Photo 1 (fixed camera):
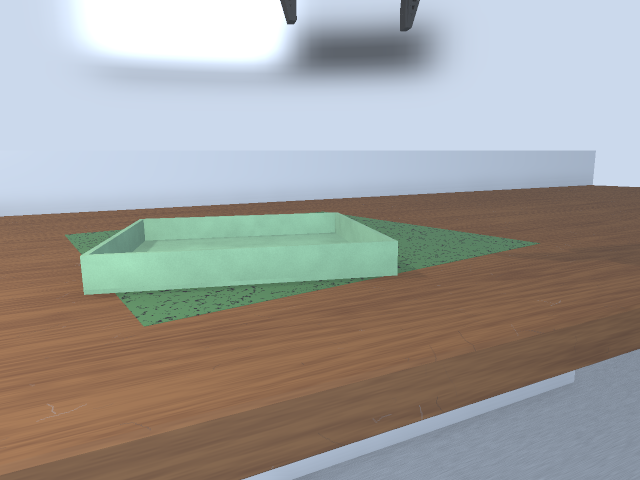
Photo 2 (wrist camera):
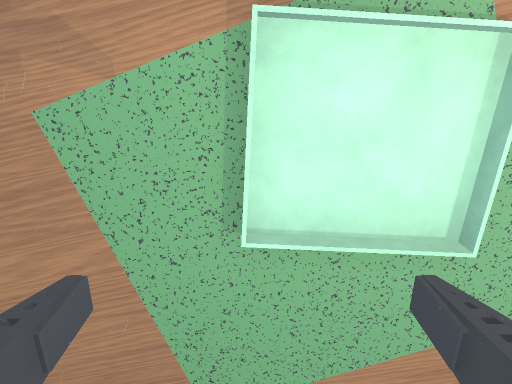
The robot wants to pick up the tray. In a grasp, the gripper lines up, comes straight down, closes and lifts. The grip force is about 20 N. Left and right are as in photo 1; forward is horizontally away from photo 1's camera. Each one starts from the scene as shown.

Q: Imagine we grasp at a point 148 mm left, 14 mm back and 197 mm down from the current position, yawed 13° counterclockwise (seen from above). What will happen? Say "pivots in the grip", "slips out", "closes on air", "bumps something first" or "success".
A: bumps something first

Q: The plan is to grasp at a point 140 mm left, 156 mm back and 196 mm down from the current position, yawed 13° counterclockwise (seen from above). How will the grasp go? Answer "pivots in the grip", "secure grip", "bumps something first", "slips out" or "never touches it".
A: bumps something first

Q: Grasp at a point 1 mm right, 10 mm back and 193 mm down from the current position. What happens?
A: It's held firmly, and lifts cleanly.

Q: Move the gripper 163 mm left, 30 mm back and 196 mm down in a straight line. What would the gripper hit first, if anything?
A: The tray

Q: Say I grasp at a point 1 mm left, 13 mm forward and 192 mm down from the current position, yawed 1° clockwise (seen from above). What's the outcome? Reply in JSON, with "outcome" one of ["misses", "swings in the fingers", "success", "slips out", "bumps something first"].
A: {"outcome": "success"}

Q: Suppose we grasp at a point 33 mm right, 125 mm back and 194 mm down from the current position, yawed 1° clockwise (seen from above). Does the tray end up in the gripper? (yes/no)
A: no
